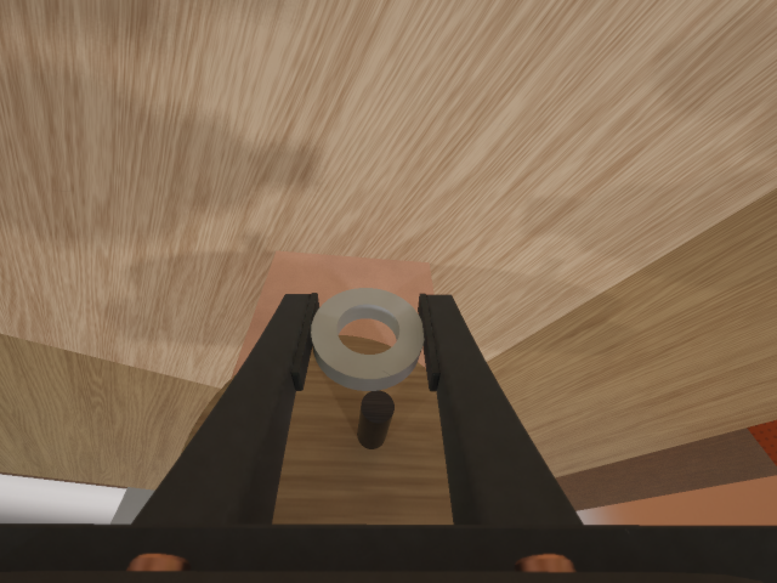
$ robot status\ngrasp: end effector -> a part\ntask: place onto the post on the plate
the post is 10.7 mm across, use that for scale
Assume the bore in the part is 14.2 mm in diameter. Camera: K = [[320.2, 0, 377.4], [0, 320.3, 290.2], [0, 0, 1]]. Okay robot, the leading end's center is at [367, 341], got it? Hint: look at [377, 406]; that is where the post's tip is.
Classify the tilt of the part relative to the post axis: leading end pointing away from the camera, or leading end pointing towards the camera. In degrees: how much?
towards, 1°
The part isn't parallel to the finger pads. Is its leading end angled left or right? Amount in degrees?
left, 4°
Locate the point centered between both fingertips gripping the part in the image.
[368, 301]
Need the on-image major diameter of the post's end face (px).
34 px
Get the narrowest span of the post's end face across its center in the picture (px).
32 px
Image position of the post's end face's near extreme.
[375, 422]
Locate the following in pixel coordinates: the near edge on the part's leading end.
[357, 390]
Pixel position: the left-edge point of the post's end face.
[361, 403]
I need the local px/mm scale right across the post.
3.2
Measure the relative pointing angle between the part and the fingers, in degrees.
83°
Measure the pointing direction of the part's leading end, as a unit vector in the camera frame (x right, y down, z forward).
[-0.08, 0.70, 0.71]
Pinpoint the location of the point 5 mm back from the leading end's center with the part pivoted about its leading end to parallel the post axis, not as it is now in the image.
[368, 329]
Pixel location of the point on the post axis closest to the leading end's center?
[391, 344]
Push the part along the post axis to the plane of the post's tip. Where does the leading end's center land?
[359, 404]
